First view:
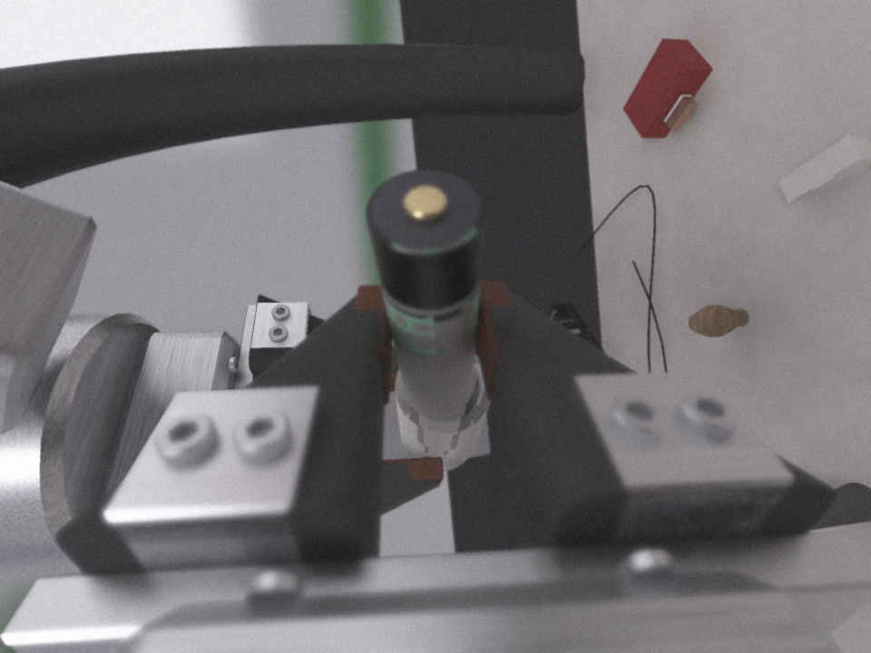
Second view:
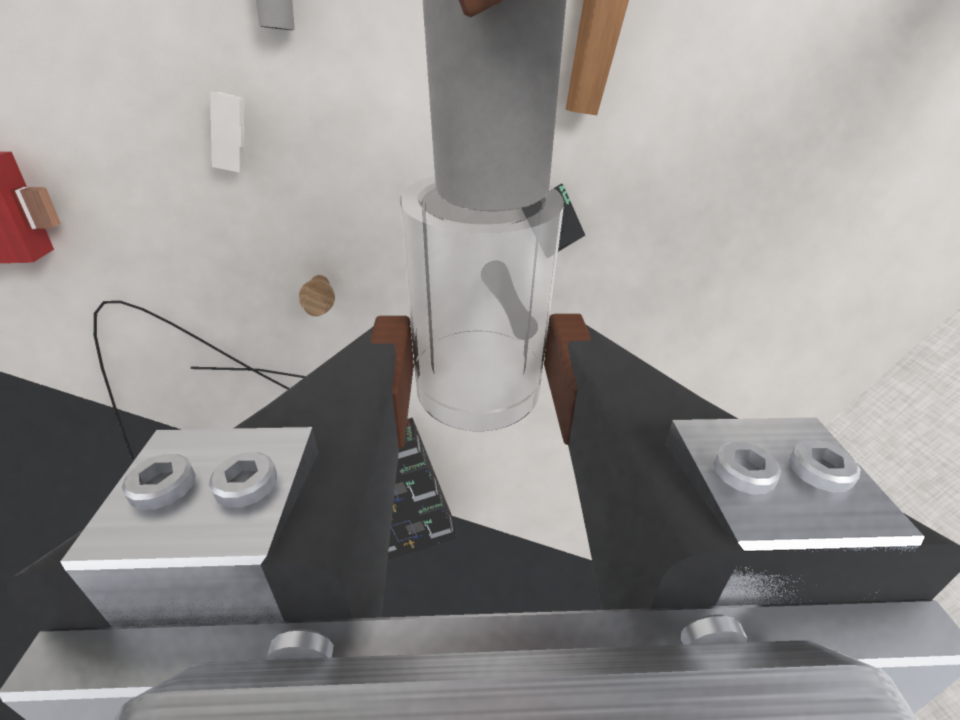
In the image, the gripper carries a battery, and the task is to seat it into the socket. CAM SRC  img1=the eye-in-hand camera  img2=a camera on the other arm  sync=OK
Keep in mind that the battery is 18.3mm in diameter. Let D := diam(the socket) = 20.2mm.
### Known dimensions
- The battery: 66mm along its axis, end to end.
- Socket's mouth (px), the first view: (443, 385)
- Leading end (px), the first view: (438, 387)
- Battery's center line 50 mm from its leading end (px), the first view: (430, 270)
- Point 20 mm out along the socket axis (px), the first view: (447, 352)
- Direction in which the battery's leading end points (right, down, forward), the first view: [0.03, 0.54, 0.84]
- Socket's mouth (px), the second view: (481, 197)
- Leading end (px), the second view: (492, 187)
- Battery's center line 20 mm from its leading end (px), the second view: (493, 42)
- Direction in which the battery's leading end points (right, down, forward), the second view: [0.01, 0.74, 0.68]
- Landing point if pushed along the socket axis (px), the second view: (491, 202)
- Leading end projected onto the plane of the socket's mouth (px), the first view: (437, 391)
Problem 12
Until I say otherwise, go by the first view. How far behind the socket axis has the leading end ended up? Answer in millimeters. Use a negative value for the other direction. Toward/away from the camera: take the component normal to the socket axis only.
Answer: -1.9
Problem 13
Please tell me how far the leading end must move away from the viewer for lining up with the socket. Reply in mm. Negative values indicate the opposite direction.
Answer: 1.9
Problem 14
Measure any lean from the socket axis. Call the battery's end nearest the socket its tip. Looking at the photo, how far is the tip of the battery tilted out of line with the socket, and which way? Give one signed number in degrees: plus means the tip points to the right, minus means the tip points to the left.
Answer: 4°
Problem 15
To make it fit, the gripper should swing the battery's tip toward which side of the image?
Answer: Left
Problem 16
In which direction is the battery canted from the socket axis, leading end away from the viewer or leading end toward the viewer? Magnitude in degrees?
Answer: Toward, 1 deg
